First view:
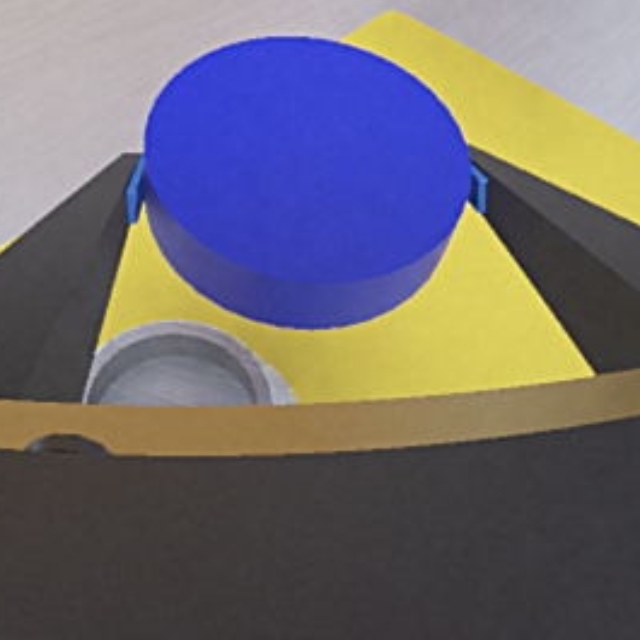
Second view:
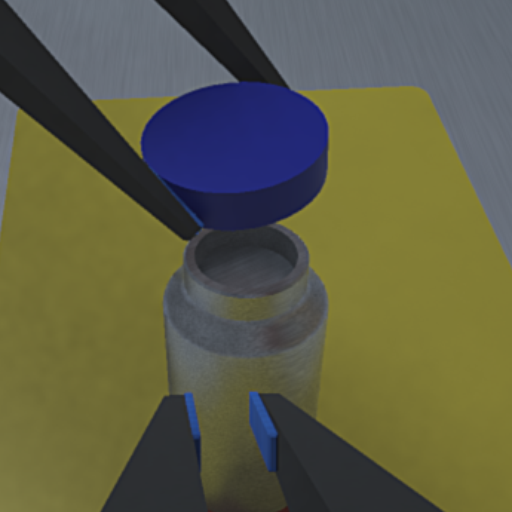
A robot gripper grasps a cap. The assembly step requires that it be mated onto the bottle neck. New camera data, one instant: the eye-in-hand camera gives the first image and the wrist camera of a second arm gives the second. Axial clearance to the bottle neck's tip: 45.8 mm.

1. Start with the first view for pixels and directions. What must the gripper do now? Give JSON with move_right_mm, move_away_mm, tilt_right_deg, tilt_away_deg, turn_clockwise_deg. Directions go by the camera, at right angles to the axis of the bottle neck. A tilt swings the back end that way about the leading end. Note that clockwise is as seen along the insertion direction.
{"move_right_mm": -21.4, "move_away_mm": -11.1, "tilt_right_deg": -5, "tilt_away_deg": 0, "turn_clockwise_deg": 0}

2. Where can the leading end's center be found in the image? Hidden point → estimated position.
(299, 196)

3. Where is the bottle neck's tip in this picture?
(171, 407)

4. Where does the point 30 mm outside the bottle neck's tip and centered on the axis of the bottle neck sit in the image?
(155, 325)

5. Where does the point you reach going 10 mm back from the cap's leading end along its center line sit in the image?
(309, 148)

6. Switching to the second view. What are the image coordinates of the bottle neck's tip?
(245, 254)

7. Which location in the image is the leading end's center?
(235, 171)

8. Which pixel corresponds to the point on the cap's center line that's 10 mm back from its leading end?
(233, 137)

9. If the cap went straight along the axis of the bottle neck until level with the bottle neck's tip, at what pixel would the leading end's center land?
(234, 308)

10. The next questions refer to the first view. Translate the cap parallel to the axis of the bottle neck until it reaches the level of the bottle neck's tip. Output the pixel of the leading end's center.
(286, 349)

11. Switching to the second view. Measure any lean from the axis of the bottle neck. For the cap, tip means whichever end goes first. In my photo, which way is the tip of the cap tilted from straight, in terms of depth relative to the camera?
Away from the camera

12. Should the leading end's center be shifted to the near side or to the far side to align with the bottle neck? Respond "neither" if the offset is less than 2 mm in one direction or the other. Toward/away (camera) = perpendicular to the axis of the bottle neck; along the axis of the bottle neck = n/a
far side
